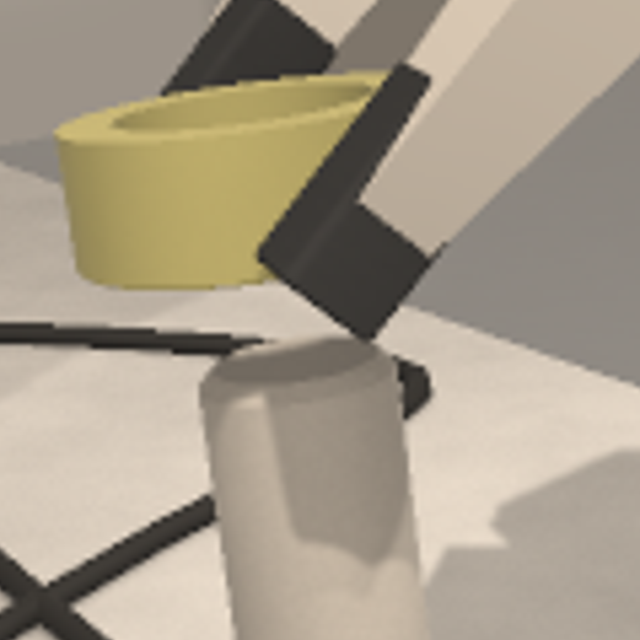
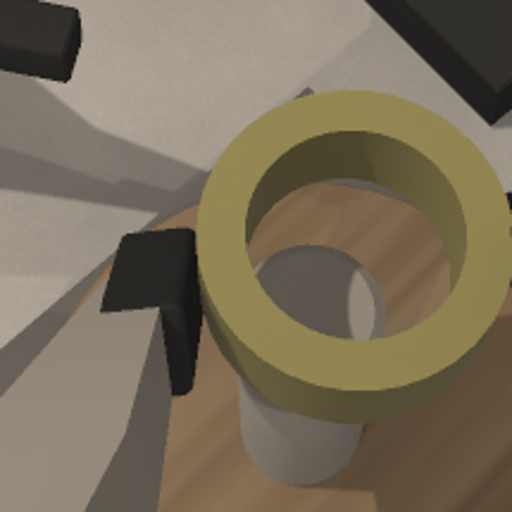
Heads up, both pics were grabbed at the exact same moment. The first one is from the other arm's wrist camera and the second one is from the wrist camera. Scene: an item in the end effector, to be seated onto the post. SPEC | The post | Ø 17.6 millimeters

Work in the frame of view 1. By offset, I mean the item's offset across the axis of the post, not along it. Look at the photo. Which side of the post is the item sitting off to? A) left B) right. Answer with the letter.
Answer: A
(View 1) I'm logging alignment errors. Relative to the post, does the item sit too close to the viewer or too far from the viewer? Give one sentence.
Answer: It sits too far from the viewer.
